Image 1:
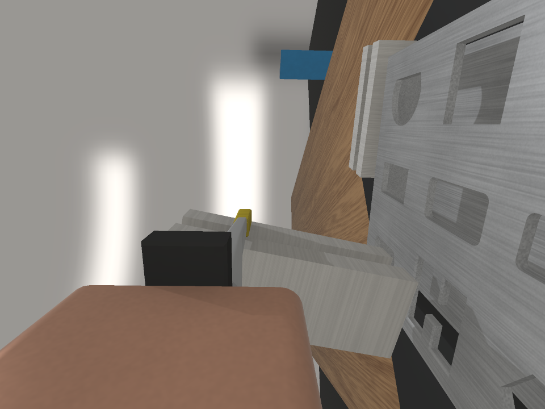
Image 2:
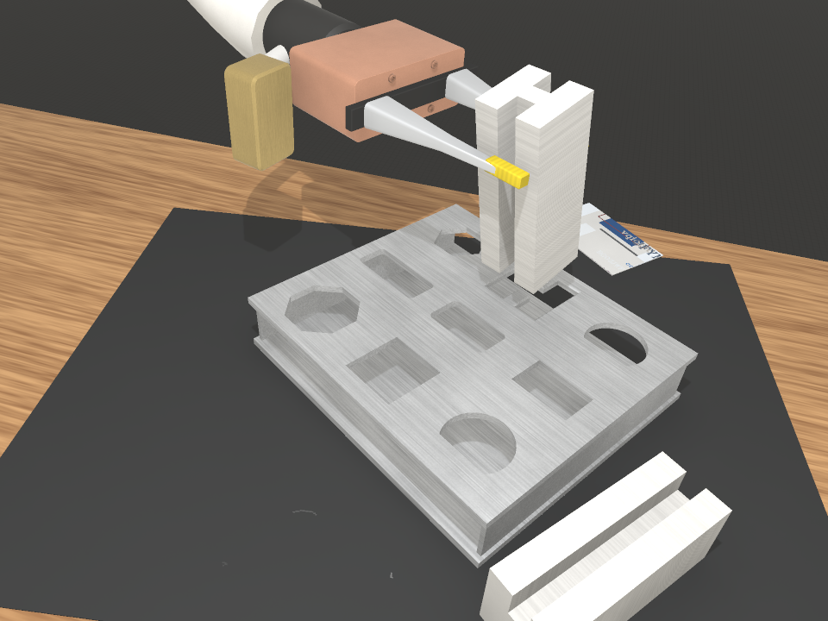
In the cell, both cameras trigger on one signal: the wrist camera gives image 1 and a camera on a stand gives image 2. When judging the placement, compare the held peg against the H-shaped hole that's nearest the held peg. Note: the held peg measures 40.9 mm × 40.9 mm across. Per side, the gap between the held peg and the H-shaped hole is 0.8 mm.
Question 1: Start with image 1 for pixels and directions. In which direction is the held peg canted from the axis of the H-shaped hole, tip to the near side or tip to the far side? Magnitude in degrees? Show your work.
If it were straight, the held peg would be seen about 68° from end-on
It's seen about 62° from end-on
Its rear end leans 68 - 62 = 6° to the near side, so its tip points to the far side
Answer: Far side, 6°
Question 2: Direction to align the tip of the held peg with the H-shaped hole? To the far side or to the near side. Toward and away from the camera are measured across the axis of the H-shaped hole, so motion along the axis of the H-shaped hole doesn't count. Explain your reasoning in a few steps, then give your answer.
Image 1: tip at (385,297), H-shaped hole at (431,309)
Image 2: tip at (529,259), H-shaped hole at (531,288)
Let g be the gap along the axis, d the offset away from image 1's camera, and s the offset downward in image 1
s ≈ -6.1 mm
In image 1 it looks 20.4 mm out along the axis: 0.87 g + 0.49 d + 0.01 s = 20.4
In image 2 it looks -4.8 mm across the axis (right is positive): 1.0 d - 0.01 s = -4.8
Solving: g = 26.3 mm, d = -4.9 mm
Answer: Far side
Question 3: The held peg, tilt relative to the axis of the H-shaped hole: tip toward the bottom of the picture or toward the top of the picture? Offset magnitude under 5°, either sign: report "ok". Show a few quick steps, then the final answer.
Tip at (385,297)
50 mm back along its center line: (294,280)
If it were straight, that would be at (292,297)
The difference has a component of 16.4 px toward the top of the picture
At about 1.99 px/mm, that's 16.4 / 1.99 = 8.2 mm
Its rear end leans asin(8.2 / 50) = 9° that way, so its tip points toward the bottom of the picture
Answer: Down
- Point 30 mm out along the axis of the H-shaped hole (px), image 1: (376,309)
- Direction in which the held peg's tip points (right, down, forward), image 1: [0.98, 0.20, 0.07]
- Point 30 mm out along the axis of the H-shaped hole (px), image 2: (539,250)
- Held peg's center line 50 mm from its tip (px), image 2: (531,195)
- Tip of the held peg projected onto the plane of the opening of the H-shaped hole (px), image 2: (522,292)
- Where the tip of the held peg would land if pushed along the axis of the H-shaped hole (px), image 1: (434,297)
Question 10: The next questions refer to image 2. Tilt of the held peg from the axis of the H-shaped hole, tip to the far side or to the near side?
Far side
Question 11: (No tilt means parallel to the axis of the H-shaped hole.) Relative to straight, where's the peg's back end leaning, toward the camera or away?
It's leaning toward the camera.
